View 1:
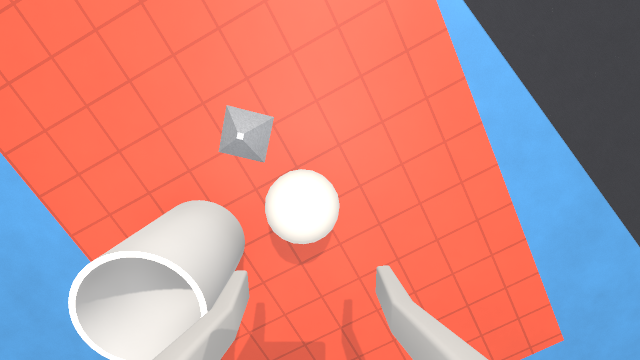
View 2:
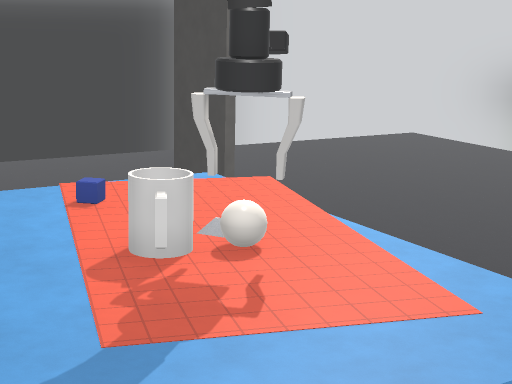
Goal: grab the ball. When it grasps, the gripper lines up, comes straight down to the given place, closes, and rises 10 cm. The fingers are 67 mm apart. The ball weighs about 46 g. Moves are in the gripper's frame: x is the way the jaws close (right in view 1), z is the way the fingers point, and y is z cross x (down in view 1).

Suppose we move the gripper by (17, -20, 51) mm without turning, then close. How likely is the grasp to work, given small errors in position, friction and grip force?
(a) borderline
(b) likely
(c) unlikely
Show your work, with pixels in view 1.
Open fingertips: (287, 214) and (382, 211)
Their height above the table: 33 mm
Way in: a finger hits the ball at (284, 219).
Answer: c

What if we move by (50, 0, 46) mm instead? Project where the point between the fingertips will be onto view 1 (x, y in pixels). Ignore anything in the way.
(383, 240)

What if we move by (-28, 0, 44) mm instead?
(270, 245)
